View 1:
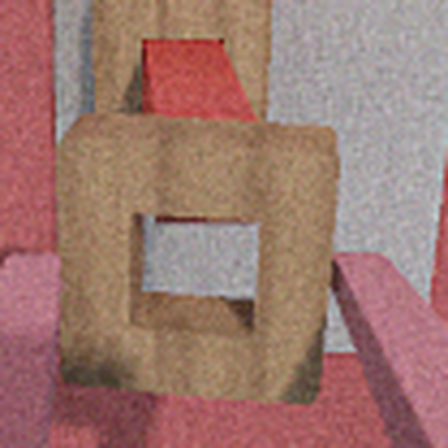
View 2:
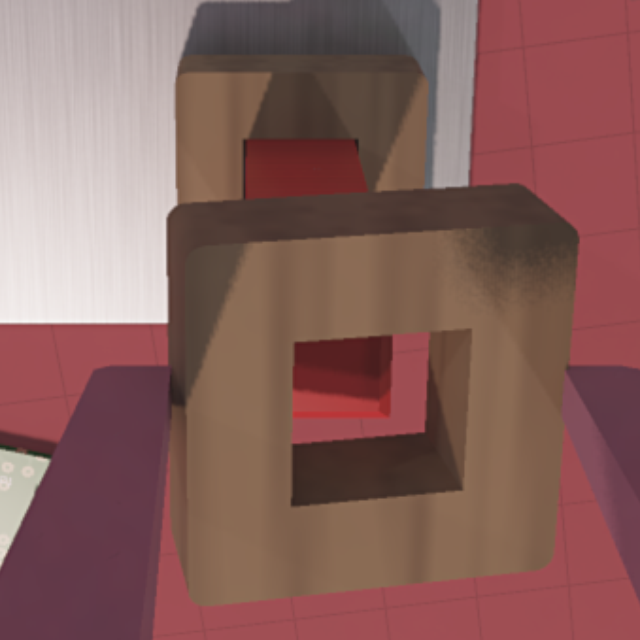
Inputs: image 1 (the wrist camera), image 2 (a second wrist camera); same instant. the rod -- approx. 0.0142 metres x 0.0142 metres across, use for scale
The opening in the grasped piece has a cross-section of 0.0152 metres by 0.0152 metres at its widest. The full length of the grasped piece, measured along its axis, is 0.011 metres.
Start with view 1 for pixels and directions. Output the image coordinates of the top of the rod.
(208, 179)

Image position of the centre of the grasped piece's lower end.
(202, 241)

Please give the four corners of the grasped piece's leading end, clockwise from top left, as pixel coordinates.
(76, 110), (338, 125), (318, 362), (78, 343)

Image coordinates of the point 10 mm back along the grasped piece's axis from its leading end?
(193, 274)

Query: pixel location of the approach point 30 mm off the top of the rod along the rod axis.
(232, 275)

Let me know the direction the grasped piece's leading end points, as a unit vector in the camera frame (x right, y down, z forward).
[0.19, -0.30, 0.94]

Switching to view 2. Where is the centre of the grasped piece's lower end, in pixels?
(347, 364)

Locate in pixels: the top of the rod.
(321, 358)

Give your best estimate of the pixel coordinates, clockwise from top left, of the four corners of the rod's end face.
(263, 303), (382, 303), (378, 411), (262, 411)

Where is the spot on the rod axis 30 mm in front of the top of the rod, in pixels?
(342, 514)

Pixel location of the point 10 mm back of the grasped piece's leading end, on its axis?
(377, 413)

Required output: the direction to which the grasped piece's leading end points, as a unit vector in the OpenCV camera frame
[-0.19, -0.32, 0.93]

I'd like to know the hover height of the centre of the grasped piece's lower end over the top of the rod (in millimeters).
10.9 mm

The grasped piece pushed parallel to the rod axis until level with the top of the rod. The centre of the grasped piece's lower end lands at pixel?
(339, 317)

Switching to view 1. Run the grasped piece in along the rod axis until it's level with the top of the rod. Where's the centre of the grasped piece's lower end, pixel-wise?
(195, 209)

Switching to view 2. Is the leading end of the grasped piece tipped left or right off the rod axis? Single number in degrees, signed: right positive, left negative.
-10.5

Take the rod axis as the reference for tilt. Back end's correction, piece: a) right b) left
b

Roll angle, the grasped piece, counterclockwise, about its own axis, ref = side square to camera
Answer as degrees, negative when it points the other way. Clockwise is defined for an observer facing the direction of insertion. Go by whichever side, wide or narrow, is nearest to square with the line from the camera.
-29.7

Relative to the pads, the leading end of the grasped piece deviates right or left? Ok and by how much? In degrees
Left, 10.7°

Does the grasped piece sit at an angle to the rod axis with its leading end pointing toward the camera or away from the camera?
Toward

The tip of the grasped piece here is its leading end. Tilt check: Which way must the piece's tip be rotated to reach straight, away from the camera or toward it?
The tip must be rotated 2.3° away from the camera.

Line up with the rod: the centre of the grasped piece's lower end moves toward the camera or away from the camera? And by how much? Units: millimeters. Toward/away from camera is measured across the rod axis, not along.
Away, 4.0 mm

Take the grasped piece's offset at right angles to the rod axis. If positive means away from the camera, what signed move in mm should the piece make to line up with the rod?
+4.0 mm

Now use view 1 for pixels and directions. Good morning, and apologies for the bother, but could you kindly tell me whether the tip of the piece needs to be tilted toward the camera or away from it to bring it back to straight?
Toward

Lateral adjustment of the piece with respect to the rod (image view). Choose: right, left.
Right

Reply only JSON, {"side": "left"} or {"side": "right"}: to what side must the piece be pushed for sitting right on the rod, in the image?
{"side": "right"}

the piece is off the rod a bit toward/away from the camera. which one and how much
away, 3.8 mm

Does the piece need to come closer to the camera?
Yes.
